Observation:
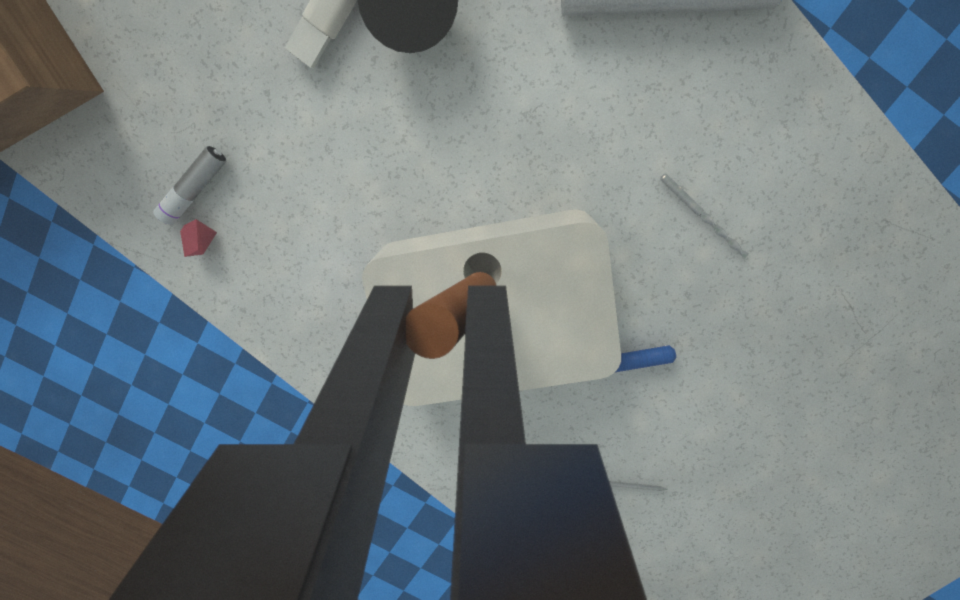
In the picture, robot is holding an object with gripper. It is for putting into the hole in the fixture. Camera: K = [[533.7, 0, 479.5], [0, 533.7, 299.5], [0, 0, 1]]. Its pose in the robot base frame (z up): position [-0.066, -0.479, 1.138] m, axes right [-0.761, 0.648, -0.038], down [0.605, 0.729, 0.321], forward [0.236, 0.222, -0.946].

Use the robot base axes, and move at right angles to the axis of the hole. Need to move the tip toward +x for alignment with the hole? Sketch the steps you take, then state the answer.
Move to the right ≈ 0.0 mm, along [-0.68, 0.73, 0.00]
Move away from the viewer ≈ -4.2 mm, along [0.73, 0.68, 0.00]
x: 0.0 × -0.68 + -4.2 × 0.73 = -3.1 mm
Answer: No
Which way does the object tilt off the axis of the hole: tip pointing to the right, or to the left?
Right
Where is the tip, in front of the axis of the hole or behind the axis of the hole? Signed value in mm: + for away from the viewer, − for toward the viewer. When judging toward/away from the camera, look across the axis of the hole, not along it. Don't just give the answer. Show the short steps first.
Tip at (480, 289), hole at (482, 271)
Gap along the axis ≈ 13.5 mm
Pushed straight in, it lands at (481, 280)
Its miss has a component of 9.0 px away from the viewer
Scale that way ≈ 2.16 px/mm
Offset = 9.0 / 2.16 = 4.2 mm
Answer: +4.2
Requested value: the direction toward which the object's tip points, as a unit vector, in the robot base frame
[0.04, 0.21, -0.98]
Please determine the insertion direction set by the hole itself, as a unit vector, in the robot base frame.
[0.00, 0.00, -1.00]
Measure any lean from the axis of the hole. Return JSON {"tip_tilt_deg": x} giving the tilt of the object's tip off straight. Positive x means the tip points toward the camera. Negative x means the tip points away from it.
{"tip_tilt_deg": -10}
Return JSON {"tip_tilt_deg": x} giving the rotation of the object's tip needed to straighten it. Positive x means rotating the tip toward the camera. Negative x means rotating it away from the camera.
{"tip_tilt_deg": 10}
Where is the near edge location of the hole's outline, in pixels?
(484, 252)
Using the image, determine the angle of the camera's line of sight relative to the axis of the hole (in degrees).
16 deg
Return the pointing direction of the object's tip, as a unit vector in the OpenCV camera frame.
[0.14, -0.14, 0.98]
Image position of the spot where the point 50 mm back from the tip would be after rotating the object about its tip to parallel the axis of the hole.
(474, 334)
